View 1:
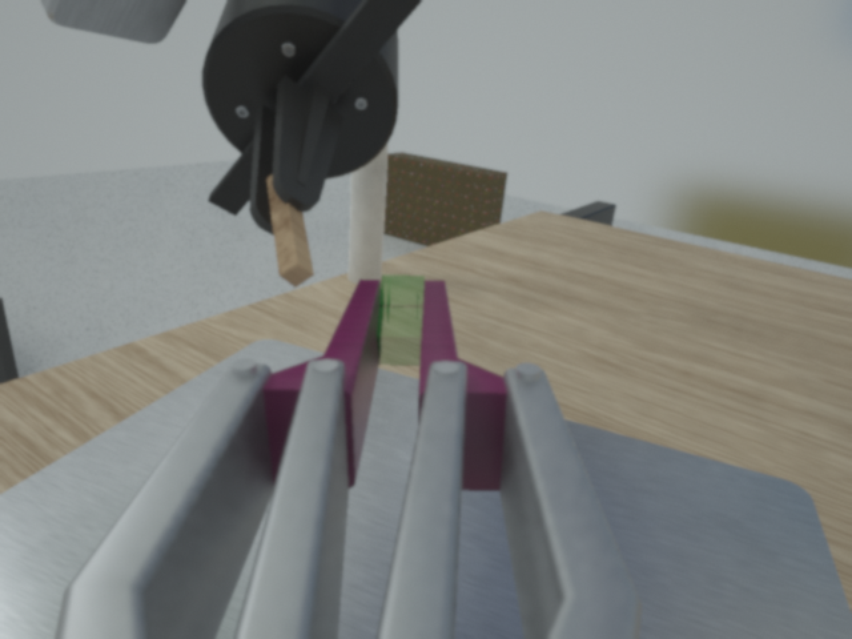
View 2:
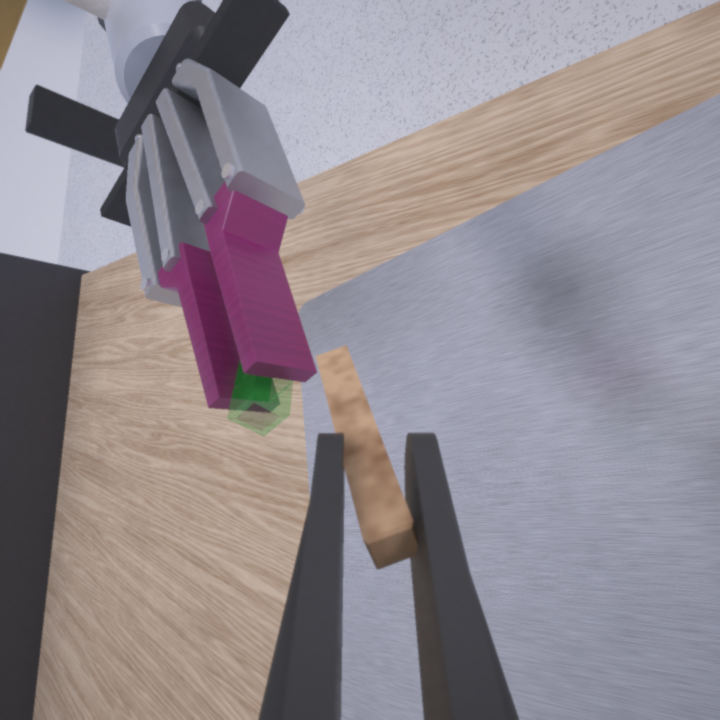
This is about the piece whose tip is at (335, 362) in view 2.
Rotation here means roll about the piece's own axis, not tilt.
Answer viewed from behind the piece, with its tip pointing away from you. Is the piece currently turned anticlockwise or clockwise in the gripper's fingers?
anticlockwise
